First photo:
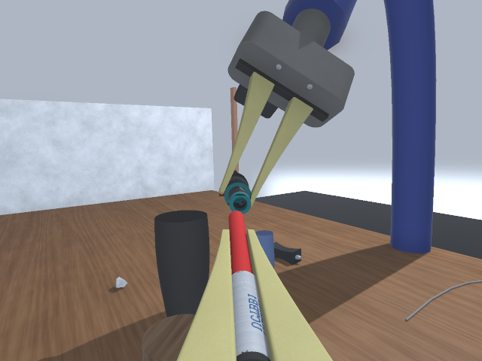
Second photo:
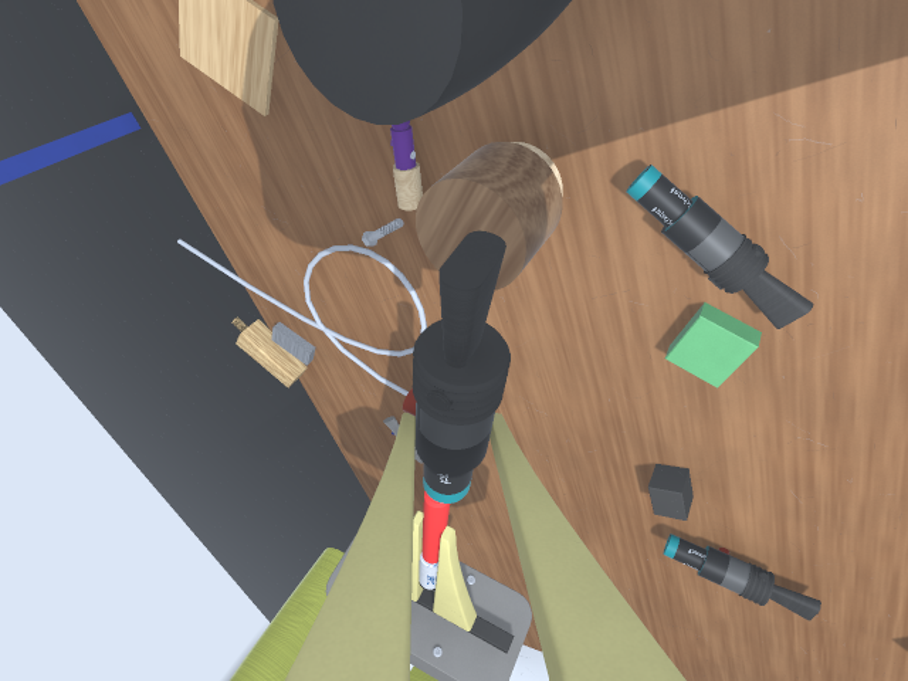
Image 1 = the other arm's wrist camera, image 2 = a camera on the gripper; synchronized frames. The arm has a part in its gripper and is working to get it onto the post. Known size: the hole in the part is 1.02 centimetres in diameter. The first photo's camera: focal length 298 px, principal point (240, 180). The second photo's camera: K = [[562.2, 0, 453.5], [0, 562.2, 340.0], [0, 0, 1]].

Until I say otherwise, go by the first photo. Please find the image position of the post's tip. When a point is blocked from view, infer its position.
(236, 217)
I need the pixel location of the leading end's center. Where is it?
(240, 204)
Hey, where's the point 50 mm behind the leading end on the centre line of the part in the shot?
(235, 188)
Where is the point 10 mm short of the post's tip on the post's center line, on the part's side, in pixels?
(235, 211)
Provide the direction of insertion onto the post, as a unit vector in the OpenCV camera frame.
[0.05, 0.26, -0.96]
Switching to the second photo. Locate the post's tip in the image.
(437, 493)
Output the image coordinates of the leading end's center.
(446, 481)
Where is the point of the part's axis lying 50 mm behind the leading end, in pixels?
(457, 392)
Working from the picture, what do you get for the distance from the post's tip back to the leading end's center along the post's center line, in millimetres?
19.3 mm
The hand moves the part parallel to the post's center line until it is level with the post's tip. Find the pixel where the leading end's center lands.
(444, 503)
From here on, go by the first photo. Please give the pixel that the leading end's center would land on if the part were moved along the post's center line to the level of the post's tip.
(241, 214)
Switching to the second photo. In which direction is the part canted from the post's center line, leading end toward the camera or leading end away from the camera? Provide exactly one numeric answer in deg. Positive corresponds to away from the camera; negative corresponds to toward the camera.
-4
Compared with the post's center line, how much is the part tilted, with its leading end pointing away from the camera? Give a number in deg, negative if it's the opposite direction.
-4
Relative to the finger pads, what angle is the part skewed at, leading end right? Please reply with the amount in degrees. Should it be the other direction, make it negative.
-1
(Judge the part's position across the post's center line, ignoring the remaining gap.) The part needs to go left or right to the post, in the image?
Left
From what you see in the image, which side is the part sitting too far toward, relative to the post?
The right
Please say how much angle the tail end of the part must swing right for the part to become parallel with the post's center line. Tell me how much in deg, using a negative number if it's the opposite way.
0
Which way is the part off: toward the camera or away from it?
Toward the camera, 3.3 mm.
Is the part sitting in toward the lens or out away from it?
in
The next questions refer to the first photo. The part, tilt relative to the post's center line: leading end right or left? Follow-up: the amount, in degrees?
Right, 2°
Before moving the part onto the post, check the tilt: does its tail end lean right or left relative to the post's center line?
Left
